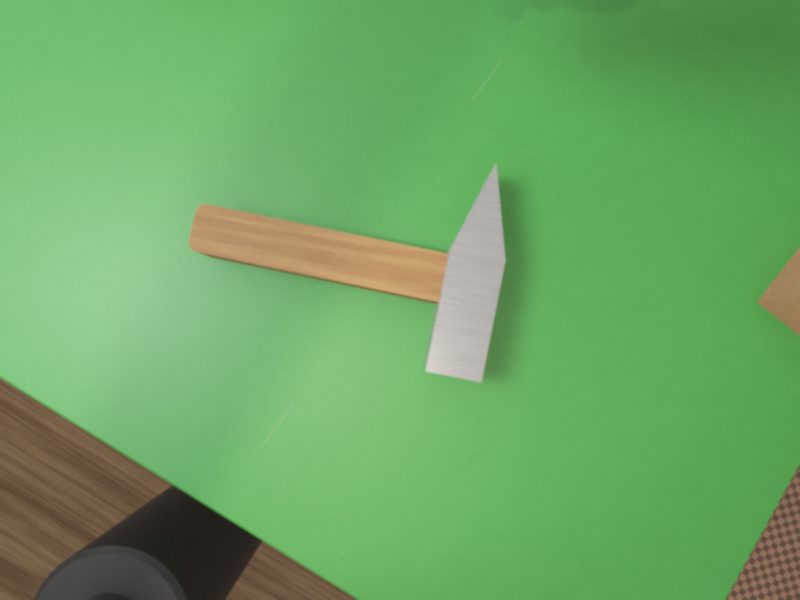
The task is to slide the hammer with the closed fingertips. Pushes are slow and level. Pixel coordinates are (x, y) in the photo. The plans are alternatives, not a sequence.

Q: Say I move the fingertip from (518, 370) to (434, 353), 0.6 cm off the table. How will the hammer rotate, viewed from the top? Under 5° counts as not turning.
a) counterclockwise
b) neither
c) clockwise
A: c

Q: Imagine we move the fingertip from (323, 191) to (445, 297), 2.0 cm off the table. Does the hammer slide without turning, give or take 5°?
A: No

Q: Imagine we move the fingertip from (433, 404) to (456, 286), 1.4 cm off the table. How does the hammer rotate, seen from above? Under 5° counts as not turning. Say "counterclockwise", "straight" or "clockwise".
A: straight

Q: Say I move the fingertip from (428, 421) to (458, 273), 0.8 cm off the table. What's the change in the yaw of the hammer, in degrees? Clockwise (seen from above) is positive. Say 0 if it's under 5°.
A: 0

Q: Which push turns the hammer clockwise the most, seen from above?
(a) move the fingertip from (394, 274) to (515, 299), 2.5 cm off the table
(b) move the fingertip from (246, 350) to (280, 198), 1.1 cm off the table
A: (b)

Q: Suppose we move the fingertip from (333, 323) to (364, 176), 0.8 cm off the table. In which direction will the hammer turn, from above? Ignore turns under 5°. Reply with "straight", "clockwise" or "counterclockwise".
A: clockwise

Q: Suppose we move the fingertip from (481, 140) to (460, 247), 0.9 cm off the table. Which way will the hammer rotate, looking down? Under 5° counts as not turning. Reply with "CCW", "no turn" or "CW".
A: CW

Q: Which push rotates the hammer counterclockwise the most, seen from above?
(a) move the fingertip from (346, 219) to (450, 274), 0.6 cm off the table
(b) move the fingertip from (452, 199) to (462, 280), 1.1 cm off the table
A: (a)

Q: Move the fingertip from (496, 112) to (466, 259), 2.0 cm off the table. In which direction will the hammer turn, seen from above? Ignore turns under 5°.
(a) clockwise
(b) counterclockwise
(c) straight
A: a
